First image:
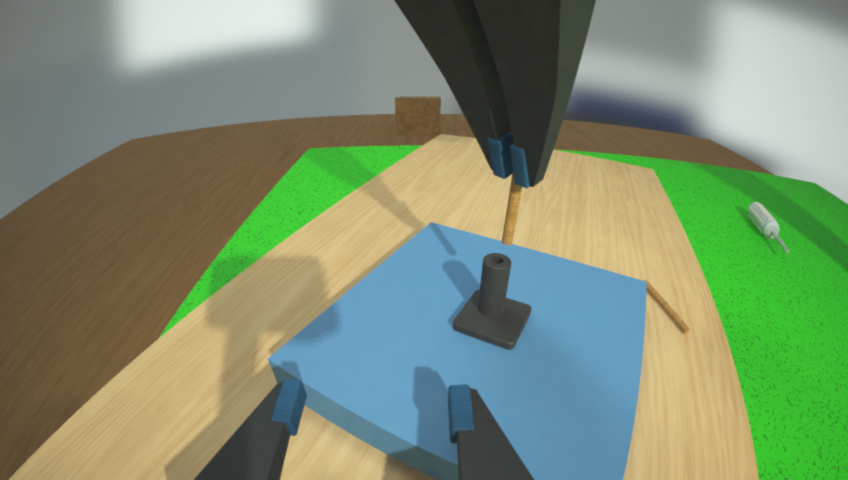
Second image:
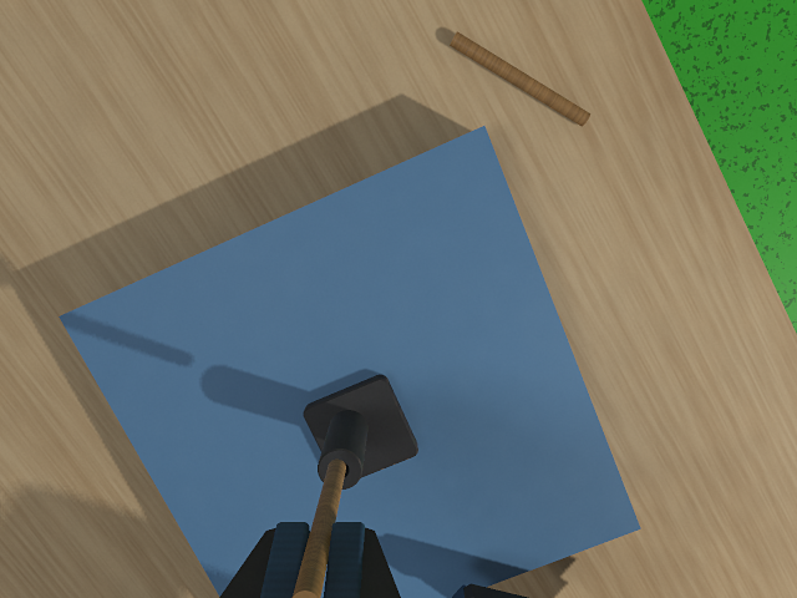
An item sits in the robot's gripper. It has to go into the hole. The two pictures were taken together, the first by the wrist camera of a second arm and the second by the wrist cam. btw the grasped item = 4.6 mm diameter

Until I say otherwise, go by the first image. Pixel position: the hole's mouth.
(497, 260)
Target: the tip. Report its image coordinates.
(506, 242)
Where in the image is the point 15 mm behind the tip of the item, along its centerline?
(512, 209)
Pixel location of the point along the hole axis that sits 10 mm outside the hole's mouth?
(499, 239)
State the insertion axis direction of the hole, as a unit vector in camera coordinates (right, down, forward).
[0.00, 0.86, 0.50]
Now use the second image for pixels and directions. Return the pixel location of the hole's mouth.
(339, 470)
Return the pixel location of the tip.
(337, 467)
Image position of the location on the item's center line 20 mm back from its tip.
(327, 509)
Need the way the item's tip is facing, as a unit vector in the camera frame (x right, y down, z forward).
[-0.01, -0.14, 0.99]
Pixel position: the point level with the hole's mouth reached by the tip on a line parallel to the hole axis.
(339, 454)
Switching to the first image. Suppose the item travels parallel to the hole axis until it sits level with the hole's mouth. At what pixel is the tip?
(504, 256)
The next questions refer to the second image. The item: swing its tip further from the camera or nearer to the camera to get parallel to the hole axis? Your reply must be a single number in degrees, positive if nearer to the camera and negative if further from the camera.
3
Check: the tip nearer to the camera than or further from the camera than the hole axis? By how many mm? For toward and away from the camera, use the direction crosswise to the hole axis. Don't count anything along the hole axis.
nearer, 4.4 mm
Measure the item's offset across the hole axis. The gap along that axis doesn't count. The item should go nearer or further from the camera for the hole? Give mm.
Further, 4.4 mm.
